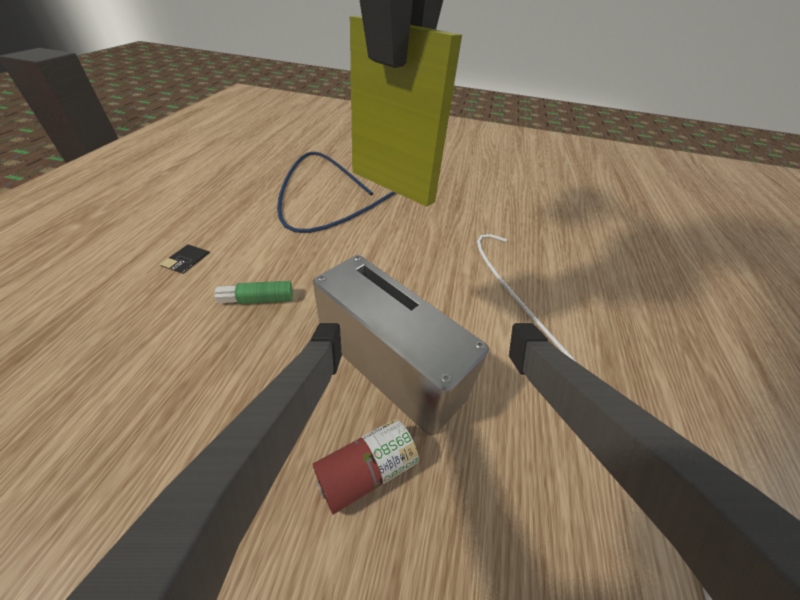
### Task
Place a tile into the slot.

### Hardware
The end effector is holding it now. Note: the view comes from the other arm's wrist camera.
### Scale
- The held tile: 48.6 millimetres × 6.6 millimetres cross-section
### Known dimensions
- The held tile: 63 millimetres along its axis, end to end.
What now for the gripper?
Tilt the tile's top 3° nearer to the camera, pivoting on its leading end. Roll it 3° clockwise, as seen from its top. Shift the tile 2.0 mm nearer to the camera. Then guide it straight in.
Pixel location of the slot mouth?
(386, 286)
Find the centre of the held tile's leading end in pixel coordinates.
(391, 186)
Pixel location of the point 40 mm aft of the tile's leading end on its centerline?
(397, 94)
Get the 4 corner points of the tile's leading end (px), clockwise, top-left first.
(352, 172), (361, 169), (435, 202), (426, 207)
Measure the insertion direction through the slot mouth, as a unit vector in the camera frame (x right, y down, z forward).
[-0.06, 0.69, 0.73]
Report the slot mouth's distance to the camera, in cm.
21.7 cm
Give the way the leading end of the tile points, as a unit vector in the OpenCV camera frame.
[-0.07, 0.72, 0.69]
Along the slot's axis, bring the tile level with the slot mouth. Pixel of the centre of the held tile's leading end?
(386, 284)
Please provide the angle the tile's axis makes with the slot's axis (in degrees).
3°
